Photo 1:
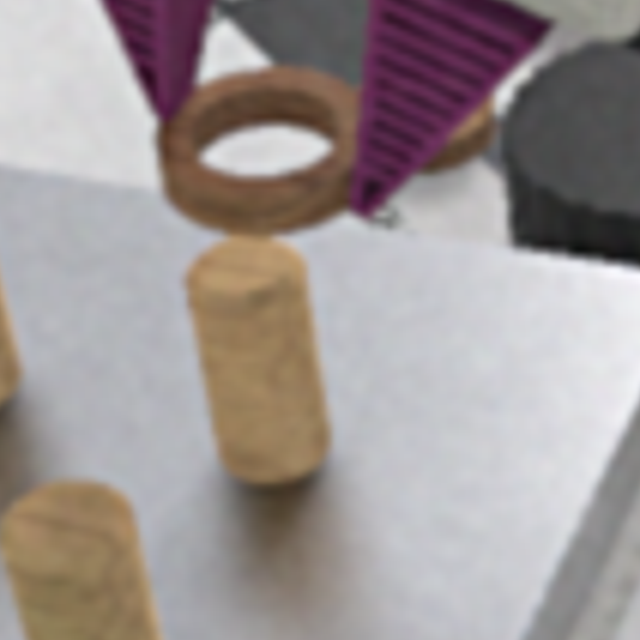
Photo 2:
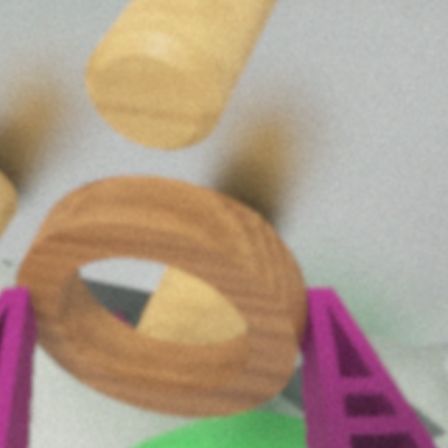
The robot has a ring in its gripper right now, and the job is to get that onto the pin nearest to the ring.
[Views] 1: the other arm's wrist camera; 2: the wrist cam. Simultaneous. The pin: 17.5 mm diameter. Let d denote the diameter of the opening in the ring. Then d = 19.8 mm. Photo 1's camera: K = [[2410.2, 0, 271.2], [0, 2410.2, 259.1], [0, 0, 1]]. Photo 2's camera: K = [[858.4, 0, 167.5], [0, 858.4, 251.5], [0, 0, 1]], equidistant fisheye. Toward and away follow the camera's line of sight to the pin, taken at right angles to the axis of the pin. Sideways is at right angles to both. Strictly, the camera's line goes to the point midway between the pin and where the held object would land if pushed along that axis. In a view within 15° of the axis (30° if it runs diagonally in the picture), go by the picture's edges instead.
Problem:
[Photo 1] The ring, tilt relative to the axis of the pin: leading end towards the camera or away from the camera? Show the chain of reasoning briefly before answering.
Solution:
Leading end at (268, 171)
10 mm back along its center line: (262, 109)
If it were straight, that would be at (258, 108)
The difference has a component of 1.5 px towards the camera
At about 4.23 px/mm, that's 1.5 / 4.23 = 0.4 mm
Its tail end leans asin(0.4 / 10) = 2° that way, so its leading end points away from the camera
Final answer: away
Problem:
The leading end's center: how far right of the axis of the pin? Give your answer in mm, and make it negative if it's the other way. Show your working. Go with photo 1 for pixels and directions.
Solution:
Leading end at (268, 171), pin at (243, 262)
Gap along the axis ≈ 21.7 mm
Pushed straight on, it lands at (288, 300)
Its miss has a component of 38.5 px right
Scale that way ≈ 7.2 px/mm
Offset = 38.5 / 7.2 = 5.3 mm
Final answer: 5.3
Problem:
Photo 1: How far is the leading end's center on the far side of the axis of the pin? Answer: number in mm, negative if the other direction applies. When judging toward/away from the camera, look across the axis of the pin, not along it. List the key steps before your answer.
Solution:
Photo 1: leading end at (268, 171), pin at (243, 262)
Photo 2: leading end at (169, 281), pin at (146, 102)
Let g be the gap along the axis, d the offset away from photo 1's camera, and s the offset to the right in photo 1
s ≈ 5.4 mm
In photo 1 it looks 11.3 mm out along the axis: 0.8 g + 0.6 d - 0.01 s = 11.3
In photo 2 it looks 11.5 mm across the axis (right is positive): -0.87 d + 0.5 s = 11.5
Solving: g = 21.8 mm, d = -10.1 mm
Final answer: -10.1
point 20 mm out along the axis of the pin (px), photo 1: (223, 146)
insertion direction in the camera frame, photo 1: [0.13, 0.79, 0.60]
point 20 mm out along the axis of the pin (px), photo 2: (81, 211)
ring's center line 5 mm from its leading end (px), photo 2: (156, 318)
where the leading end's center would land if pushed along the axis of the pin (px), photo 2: (227, 154)
